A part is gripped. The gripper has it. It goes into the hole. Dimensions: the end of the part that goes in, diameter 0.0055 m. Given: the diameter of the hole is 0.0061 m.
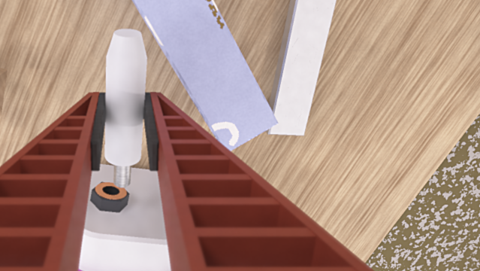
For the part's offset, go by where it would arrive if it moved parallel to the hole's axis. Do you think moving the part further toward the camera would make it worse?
Yes

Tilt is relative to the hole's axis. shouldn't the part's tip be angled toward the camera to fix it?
yes

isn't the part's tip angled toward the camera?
no

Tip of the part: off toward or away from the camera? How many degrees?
Away, 8.6°

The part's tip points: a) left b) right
b

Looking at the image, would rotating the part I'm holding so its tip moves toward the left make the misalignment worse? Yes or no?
No

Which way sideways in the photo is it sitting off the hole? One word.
right
